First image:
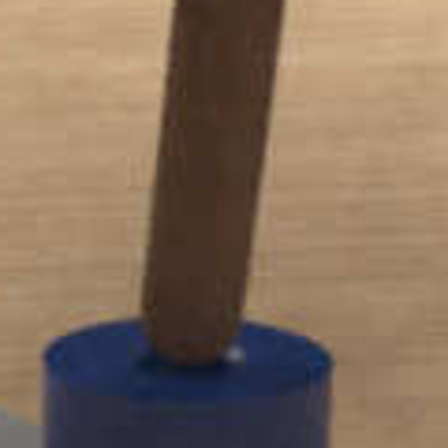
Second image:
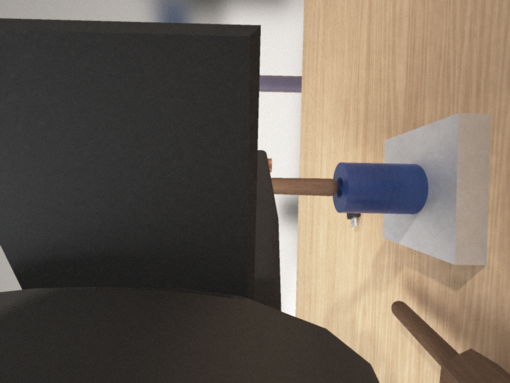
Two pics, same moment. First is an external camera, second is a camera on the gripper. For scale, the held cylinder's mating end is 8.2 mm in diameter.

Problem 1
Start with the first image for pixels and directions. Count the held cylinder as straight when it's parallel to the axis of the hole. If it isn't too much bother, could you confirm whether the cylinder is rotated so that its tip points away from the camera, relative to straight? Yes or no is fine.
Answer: Yes
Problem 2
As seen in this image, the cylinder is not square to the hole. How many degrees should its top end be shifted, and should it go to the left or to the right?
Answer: 4.2 degrees, to the left
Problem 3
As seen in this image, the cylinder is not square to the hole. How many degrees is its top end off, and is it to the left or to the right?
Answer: 4.2 degrees, to the right
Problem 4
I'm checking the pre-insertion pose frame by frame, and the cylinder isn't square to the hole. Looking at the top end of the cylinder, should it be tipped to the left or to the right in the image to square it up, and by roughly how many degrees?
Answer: To the left, about 4.2°
